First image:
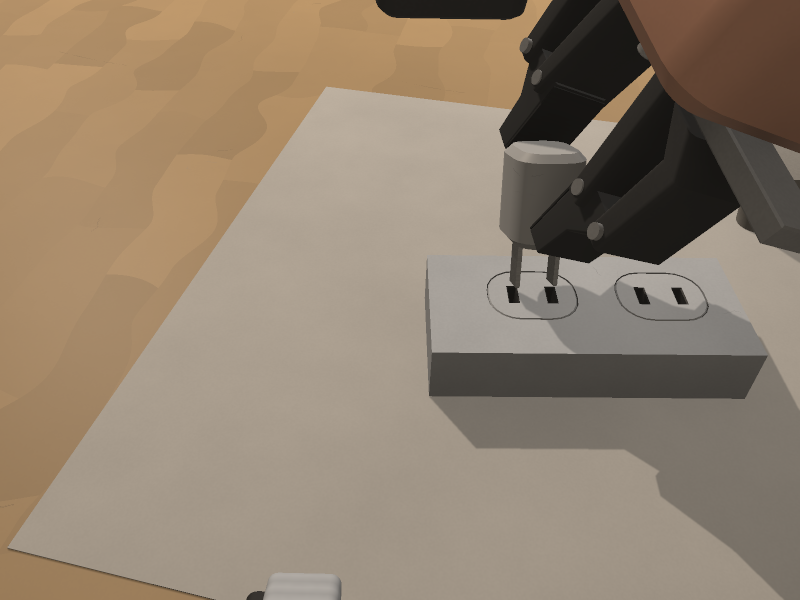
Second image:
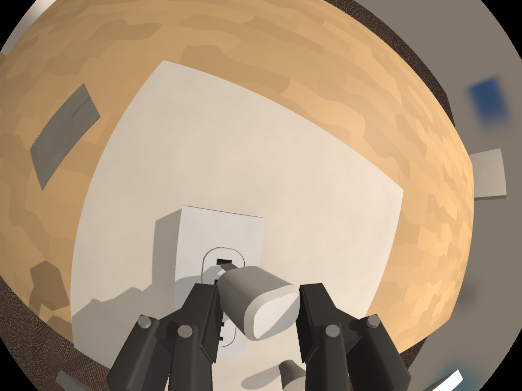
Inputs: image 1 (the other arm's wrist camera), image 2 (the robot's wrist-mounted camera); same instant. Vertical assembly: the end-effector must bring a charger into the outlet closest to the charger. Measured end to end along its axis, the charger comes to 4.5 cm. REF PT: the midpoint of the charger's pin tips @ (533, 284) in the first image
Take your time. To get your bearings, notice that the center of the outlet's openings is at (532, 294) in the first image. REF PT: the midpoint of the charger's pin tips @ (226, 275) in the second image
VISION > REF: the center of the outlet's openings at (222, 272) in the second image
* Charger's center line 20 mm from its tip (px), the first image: (538, 225)
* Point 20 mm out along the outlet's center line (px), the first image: (541, 246)
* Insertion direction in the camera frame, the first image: [-0.02, 0.74, 0.67]
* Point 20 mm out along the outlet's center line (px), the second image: (225, 287)
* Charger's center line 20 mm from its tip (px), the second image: (244, 290)
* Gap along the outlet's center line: 3 mm
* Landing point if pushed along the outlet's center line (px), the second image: (225, 273)
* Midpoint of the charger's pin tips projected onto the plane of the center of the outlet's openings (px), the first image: (531, 291)
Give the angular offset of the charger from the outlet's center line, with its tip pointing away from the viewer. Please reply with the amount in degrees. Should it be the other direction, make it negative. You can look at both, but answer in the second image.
-6
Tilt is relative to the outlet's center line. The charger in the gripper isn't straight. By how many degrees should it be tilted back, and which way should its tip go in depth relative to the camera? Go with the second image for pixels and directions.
6°, tip away from the camera
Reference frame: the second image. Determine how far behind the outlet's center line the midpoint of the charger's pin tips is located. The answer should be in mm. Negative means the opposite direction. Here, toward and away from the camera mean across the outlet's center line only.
0
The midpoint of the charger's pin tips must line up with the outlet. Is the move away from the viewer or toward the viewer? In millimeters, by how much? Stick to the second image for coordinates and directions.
0 mm
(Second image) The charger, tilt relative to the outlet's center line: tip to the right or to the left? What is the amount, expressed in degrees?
18° left
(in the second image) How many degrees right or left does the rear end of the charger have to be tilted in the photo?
18° left.
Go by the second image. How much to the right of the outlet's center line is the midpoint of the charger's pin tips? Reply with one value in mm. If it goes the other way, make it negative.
1
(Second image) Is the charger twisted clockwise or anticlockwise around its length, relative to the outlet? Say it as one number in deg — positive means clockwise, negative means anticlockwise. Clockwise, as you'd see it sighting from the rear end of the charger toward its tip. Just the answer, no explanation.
-8
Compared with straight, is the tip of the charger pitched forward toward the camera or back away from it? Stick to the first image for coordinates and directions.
The tip is pitched forward toward the camera.
